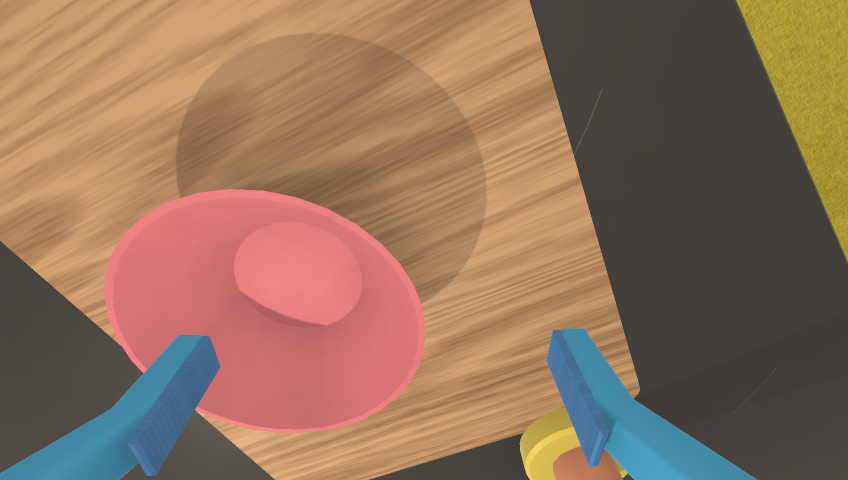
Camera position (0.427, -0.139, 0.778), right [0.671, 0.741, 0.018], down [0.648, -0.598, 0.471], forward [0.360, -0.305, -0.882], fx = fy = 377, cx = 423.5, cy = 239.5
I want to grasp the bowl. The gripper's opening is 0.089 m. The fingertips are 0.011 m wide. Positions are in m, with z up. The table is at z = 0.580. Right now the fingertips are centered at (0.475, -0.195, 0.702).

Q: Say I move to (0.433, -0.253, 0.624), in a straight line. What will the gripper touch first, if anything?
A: The bowl

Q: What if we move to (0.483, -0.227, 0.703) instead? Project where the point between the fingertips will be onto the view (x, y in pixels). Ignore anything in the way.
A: (328, 418)

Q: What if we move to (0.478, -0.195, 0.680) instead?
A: (396, 302)
